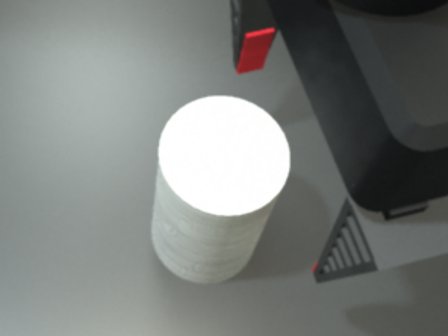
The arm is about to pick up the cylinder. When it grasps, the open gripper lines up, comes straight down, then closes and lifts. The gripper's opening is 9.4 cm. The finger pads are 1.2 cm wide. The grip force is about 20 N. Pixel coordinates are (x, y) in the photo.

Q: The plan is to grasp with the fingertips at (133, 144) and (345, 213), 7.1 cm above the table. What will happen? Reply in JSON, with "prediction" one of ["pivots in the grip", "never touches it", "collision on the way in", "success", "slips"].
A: {"prediction": "success"}
